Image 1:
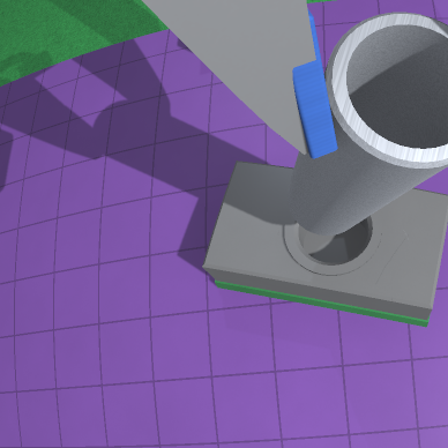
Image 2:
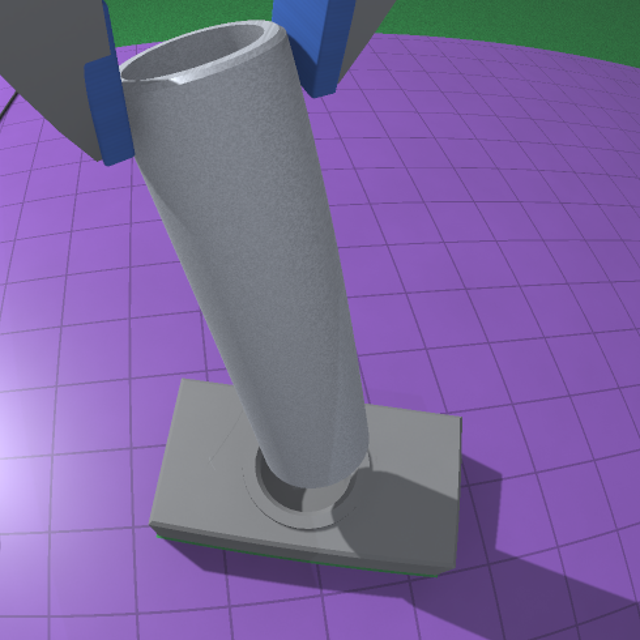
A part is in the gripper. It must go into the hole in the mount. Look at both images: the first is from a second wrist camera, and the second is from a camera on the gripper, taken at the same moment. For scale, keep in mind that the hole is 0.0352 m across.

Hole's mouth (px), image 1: [332, 228]
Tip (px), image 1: [327, 196]
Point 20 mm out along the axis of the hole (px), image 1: [329, 211]
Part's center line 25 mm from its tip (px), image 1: [335, 184]
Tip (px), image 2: [315, 441]
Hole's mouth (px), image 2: [306, 465]
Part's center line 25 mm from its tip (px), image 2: [302, 393]
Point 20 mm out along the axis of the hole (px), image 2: [311, 448]
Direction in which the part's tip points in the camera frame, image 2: [0.30, 0.64, 0.71]
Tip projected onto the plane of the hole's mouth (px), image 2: [307, 469]
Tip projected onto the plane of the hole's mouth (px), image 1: [332, 225]
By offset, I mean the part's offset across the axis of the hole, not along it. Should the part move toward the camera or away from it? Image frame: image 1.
toward
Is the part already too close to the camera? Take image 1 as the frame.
No
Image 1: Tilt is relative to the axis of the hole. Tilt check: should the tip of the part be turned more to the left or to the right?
right
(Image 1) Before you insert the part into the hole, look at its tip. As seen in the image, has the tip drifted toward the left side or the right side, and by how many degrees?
The left side, 10 degrees
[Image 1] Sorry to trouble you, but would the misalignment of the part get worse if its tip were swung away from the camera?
Yes
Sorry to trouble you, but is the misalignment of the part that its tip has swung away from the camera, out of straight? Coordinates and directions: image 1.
Yes
